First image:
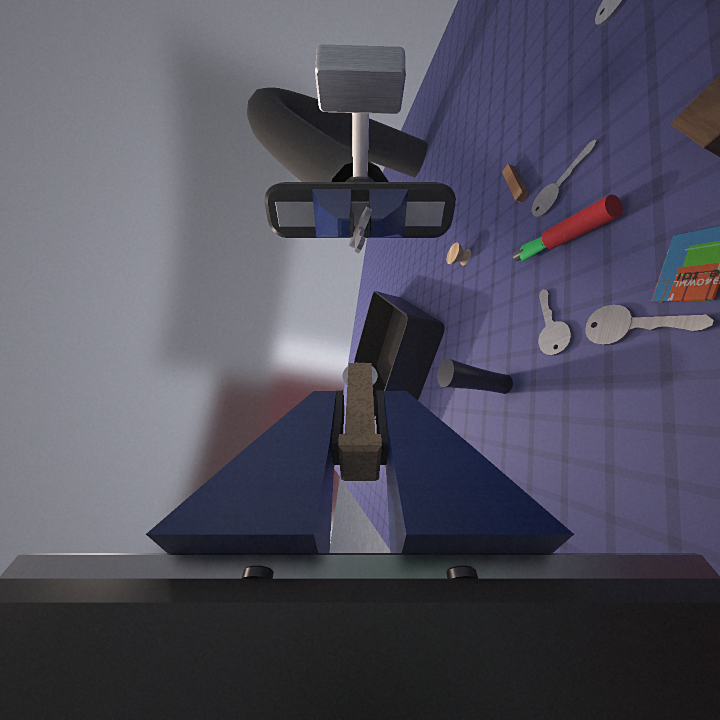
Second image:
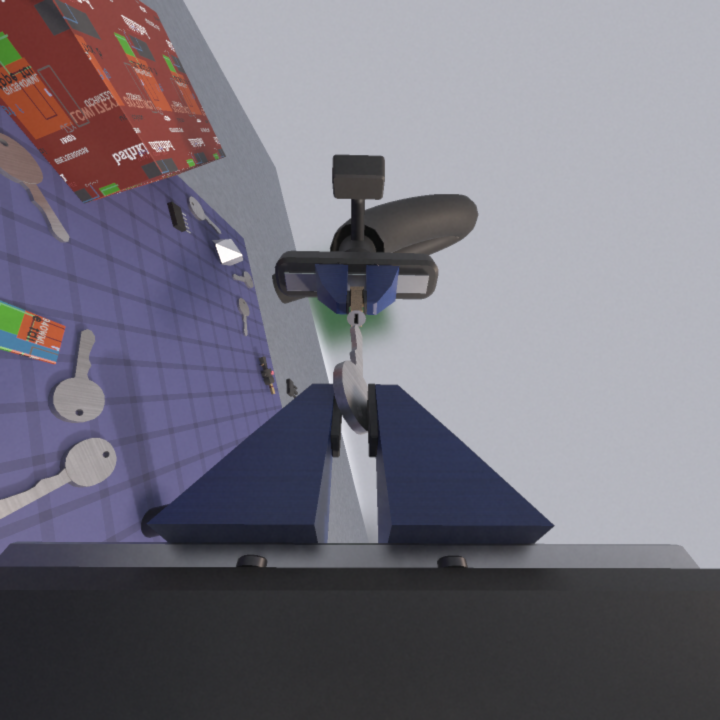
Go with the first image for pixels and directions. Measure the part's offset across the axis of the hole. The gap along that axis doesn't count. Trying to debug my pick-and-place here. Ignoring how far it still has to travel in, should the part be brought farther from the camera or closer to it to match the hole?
Farther
